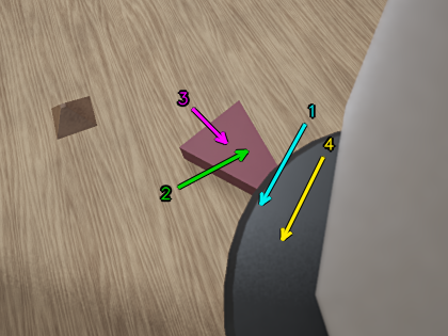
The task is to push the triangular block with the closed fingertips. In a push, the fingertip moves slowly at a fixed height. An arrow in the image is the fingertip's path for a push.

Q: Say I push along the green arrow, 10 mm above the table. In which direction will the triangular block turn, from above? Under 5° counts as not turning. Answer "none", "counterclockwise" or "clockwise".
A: clockwise
